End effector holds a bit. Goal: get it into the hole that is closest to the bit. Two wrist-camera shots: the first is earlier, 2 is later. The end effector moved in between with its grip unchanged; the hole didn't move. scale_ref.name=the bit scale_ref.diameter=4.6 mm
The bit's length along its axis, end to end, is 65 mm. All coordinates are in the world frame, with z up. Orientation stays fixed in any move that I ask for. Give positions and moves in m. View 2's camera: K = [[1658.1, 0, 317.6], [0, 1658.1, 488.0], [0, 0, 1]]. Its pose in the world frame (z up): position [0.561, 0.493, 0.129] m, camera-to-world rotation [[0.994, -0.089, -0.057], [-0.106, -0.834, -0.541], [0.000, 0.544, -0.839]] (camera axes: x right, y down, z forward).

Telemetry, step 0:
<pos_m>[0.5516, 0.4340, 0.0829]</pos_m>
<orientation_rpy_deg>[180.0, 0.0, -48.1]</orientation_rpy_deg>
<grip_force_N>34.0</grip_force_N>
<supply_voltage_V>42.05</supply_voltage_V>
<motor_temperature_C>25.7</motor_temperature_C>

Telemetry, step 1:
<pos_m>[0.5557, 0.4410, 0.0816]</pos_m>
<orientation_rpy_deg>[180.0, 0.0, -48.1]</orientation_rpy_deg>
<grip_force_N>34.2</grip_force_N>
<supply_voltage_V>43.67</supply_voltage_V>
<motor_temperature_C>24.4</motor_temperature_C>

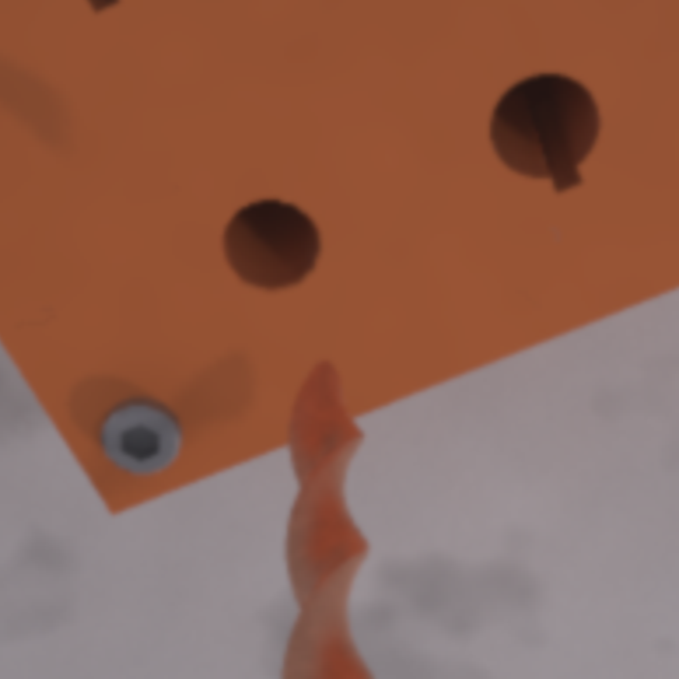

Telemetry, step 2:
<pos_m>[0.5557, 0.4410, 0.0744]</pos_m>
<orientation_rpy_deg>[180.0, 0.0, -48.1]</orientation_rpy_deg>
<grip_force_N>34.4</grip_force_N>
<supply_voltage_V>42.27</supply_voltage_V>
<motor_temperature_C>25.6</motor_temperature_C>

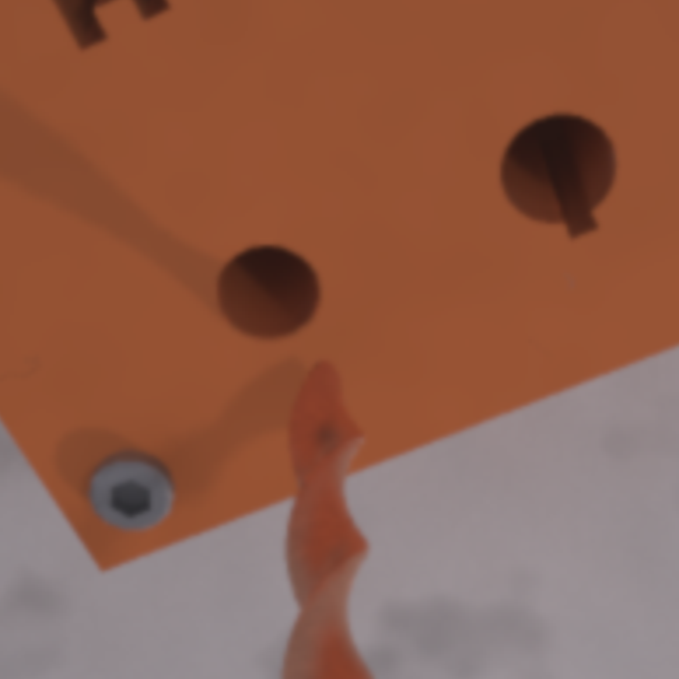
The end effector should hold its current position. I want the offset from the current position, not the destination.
[0.0000, 0.0000, 0.0000]
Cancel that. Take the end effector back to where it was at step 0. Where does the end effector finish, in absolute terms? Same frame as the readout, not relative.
[0.5516, 0.4340, 0.0829]
